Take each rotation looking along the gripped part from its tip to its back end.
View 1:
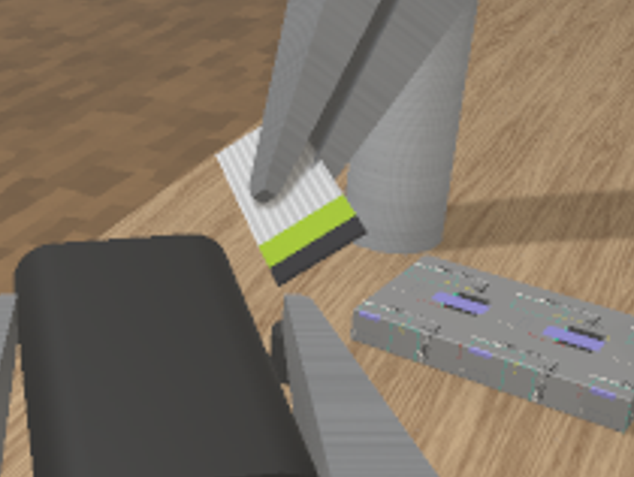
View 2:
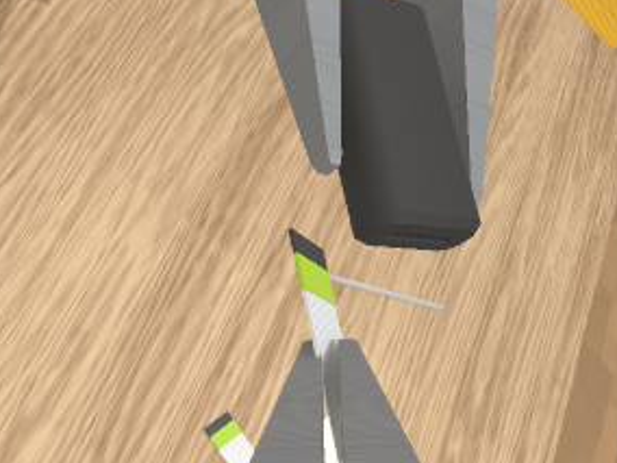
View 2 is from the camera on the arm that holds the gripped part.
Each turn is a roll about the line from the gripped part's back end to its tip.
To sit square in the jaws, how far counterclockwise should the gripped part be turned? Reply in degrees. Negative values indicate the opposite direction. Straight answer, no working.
22
